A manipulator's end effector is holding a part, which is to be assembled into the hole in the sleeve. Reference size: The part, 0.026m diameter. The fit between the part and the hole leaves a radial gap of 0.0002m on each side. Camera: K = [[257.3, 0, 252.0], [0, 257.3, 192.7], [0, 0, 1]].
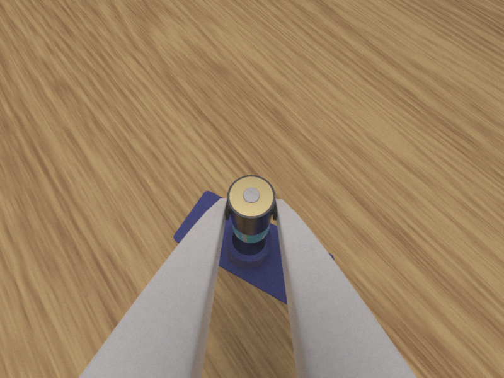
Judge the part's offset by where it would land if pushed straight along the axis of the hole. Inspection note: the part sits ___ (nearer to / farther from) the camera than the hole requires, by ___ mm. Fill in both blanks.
Farther from, 3.7 mm

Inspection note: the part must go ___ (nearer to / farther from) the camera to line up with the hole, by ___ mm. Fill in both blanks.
Nearer to, 3.7 mm

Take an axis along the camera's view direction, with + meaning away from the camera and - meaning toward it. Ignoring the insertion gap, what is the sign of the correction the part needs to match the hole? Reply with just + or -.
-

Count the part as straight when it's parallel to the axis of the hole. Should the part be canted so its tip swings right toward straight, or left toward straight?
Left

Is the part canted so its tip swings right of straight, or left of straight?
Right

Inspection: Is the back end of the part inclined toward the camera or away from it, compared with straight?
The back end is inclined 2° toward the camera.

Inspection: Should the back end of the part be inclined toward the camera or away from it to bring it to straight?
The back end should be inclined 2° away from the camera.

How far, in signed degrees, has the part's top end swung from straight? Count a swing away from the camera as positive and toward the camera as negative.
-2°
